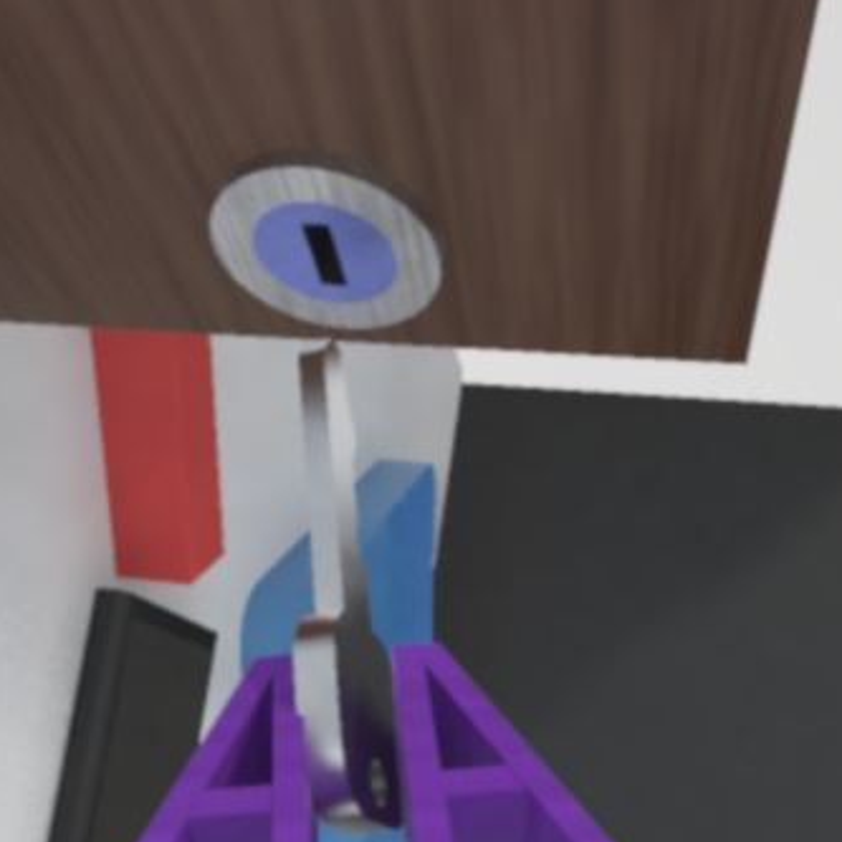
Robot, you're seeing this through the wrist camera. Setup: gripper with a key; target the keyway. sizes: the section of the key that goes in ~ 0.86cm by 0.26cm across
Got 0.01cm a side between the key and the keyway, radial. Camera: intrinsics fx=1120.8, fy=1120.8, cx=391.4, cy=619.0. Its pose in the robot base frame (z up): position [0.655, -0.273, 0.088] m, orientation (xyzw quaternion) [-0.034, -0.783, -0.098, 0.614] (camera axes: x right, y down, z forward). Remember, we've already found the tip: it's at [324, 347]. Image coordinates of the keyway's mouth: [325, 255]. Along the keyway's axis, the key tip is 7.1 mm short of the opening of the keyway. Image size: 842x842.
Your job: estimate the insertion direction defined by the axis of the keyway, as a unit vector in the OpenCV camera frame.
[0.19, -0.92, 0.36]

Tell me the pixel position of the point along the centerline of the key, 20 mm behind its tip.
[338, 529]

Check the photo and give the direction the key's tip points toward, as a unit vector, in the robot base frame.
[-0.45, -0.85, -0.26]

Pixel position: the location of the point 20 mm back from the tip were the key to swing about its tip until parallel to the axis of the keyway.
[279, 523]

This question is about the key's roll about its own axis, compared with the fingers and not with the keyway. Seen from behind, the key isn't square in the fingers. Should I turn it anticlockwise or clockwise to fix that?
clockwise

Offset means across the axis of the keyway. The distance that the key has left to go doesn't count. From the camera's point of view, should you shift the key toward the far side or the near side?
The near side

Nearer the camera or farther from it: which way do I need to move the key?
Nearer the camera.

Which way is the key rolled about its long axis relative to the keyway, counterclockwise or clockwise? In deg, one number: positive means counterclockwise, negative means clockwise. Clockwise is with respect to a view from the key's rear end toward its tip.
7.3

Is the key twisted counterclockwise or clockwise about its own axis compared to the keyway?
counterclockwise

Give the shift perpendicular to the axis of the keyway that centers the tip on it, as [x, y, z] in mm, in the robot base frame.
[4.4, -2.9, -0.2]

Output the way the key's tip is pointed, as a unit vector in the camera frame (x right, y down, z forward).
[-0.09, -0.94, 0.33]

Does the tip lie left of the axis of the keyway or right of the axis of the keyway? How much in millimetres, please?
2.2 mm right

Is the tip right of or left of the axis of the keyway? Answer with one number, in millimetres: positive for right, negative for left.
2.2

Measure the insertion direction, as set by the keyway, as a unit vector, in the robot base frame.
[-0.54, -0.84, 0.00]

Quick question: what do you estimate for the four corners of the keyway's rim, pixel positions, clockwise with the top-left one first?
[300, 223], [329, 224], [348, 285], [321, 284]

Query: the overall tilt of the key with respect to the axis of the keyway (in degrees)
16.0
